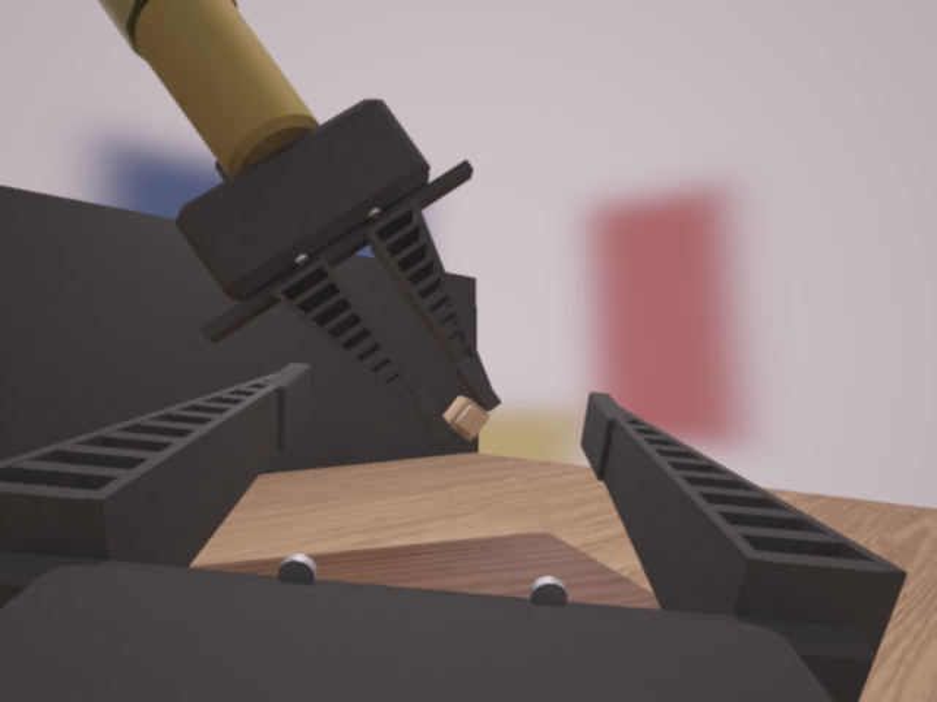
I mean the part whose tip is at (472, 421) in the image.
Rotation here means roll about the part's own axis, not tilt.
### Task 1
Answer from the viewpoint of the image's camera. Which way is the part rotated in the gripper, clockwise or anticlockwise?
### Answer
anticlockwise
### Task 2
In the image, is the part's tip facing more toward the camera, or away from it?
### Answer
toward
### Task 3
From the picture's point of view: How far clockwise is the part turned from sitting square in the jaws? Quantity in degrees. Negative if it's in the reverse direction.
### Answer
-15
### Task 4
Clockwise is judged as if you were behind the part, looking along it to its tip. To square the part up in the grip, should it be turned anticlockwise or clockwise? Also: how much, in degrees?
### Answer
15° anticlockwise
